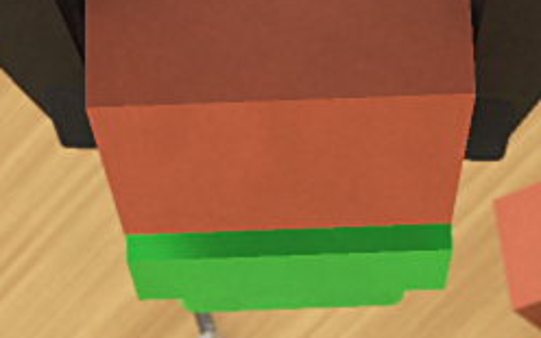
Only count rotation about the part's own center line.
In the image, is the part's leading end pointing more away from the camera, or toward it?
Away
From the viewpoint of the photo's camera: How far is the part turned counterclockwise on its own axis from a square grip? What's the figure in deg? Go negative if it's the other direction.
4
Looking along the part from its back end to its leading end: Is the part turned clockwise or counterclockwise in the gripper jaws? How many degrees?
4° counterclockwise
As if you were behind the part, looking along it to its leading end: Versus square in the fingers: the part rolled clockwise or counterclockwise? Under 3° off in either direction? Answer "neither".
Counterclockwise
